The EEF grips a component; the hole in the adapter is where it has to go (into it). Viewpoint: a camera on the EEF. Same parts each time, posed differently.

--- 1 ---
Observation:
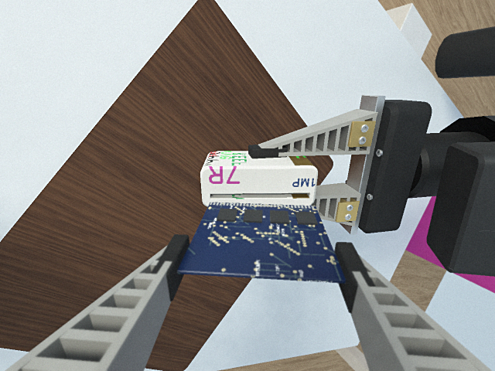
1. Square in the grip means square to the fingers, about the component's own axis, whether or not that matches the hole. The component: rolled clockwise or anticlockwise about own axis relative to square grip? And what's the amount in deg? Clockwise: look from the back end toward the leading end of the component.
0.0°

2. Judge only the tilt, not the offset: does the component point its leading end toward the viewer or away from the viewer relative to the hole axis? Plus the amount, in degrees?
1.5° away

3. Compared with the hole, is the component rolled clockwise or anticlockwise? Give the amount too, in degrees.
0.0°

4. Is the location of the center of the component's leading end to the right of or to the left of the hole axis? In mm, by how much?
0.0 mm

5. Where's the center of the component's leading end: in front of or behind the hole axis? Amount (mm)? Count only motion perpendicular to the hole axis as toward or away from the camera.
0.1 mm in front

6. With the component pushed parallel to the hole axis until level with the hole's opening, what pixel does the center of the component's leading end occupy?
x=260, y=195

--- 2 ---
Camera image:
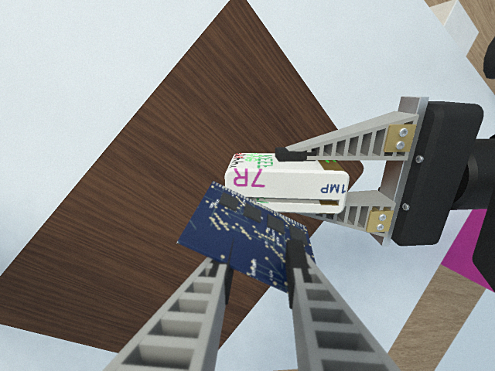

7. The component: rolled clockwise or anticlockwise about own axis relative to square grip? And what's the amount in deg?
26.3° clockwise

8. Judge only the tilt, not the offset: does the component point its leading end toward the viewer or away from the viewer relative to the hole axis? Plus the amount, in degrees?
0.1° away

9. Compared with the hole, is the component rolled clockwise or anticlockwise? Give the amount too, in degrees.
26.3° clockwise

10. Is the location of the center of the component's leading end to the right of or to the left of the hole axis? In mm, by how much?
15.8 mm left

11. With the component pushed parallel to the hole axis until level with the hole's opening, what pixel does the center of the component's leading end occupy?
x=260, y=200
